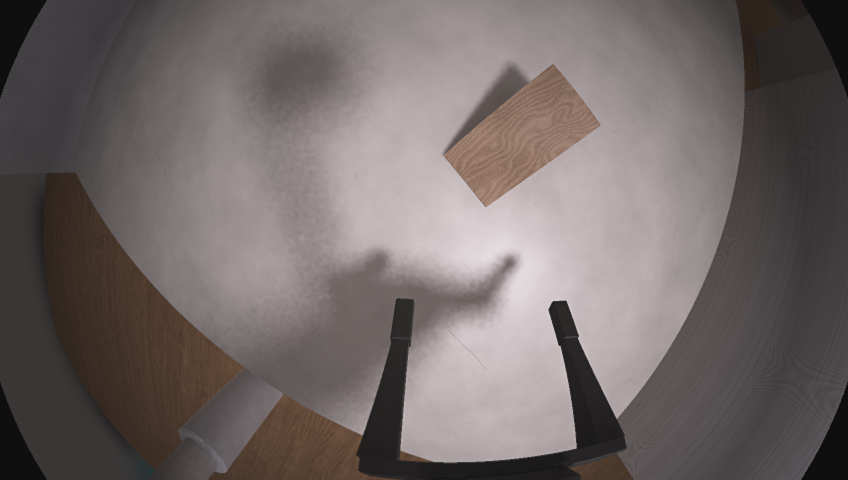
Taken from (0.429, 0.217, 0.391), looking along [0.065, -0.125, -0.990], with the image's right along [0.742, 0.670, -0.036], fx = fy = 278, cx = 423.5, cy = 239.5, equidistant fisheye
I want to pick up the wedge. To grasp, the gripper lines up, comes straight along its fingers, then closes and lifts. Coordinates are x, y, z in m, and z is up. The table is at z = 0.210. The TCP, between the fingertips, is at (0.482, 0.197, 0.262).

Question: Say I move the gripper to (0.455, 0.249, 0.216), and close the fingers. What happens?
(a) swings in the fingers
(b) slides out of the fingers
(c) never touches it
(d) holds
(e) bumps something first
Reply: b

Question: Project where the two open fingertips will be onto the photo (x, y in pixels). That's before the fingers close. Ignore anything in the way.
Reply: (442, 190) and (548, 197)

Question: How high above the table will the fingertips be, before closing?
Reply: 0.006 m

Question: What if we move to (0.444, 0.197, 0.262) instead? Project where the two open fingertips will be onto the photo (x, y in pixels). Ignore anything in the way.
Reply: (356, 252) and (502, 258)

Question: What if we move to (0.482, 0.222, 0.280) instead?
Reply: (451, 277) and (599, 279)

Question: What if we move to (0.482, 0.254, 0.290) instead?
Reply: (509, 223) and (648, 232)

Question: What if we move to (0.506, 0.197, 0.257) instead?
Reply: (448, 329) and (570, 327)
